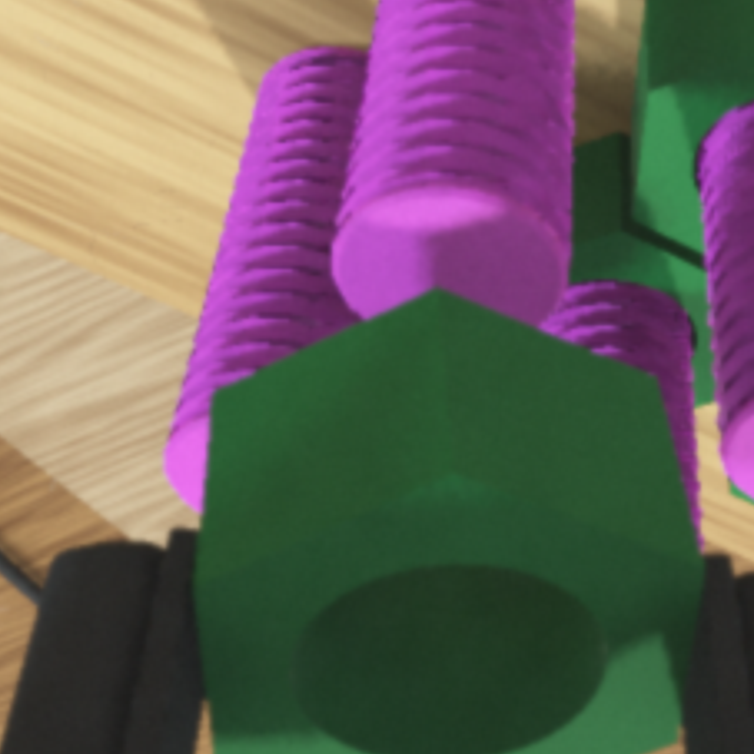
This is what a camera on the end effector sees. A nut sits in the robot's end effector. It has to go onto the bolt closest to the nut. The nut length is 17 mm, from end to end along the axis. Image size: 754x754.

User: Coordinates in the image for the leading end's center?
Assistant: [434, 470]
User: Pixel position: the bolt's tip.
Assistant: [449, 277]
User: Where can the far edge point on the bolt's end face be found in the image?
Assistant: [442, 349]
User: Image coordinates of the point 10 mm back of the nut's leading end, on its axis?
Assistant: [442, 581]
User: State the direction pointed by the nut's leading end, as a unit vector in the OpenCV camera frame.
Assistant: [-0.05, -0.53, 0.84]
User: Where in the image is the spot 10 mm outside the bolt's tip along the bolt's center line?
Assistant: [439, 375]
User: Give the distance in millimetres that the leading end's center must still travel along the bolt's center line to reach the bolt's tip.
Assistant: 15 mm
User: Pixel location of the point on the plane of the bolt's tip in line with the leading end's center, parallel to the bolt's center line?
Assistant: [449, 315]
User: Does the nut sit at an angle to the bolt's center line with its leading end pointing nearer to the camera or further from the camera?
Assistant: further
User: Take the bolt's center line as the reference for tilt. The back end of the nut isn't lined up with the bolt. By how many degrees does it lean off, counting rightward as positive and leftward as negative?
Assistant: +8°
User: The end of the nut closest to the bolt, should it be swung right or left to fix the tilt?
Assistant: It should be swung right.
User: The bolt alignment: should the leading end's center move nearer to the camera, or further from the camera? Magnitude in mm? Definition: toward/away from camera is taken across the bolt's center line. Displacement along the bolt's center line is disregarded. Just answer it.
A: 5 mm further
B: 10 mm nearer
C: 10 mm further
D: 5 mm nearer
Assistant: D
